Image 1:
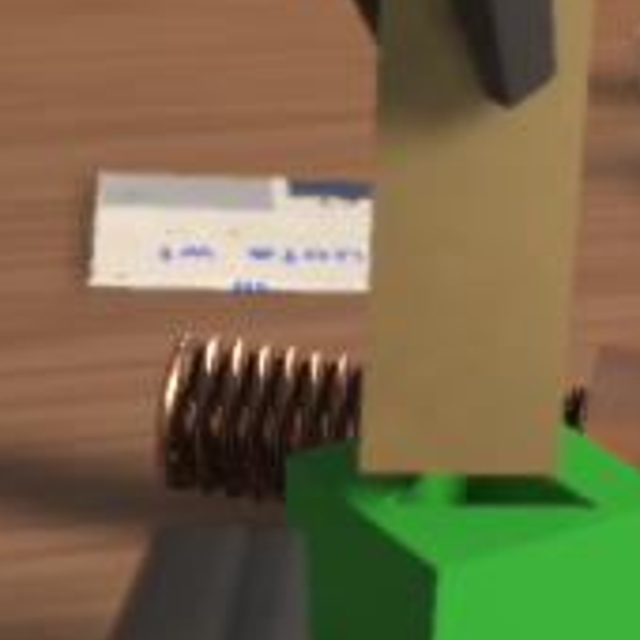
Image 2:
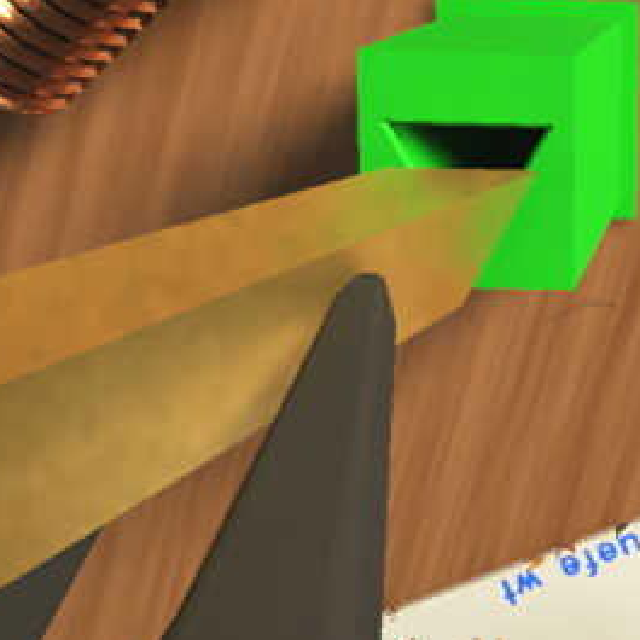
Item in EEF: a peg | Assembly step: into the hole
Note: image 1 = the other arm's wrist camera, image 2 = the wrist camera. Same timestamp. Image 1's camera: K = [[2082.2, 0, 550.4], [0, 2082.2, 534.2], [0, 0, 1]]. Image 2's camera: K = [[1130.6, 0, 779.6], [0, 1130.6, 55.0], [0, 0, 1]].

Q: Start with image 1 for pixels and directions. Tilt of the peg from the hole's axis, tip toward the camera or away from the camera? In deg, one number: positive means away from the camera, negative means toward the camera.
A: -10
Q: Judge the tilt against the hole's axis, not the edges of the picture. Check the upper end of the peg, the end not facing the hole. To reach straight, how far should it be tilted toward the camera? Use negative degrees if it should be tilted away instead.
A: 10°
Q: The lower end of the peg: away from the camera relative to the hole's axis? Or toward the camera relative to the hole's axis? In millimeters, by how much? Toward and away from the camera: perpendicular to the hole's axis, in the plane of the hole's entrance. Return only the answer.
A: Toward, 2 mm
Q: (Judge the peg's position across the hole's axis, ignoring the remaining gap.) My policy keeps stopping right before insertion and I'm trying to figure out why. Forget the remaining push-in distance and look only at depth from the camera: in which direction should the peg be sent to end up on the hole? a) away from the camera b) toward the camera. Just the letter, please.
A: a
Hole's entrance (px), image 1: (484,476)
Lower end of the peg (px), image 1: (451,456)
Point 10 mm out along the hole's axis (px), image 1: (494,353)
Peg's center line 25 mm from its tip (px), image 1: (471,109)
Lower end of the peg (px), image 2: (461,214)
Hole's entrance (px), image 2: (467,171)
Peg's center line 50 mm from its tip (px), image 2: (10,405)
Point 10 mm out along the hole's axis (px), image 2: (434,200)
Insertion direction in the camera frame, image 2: [0.00, -0.14, 0.99]
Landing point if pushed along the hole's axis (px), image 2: (469,206)
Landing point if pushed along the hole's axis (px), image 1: (449,487)
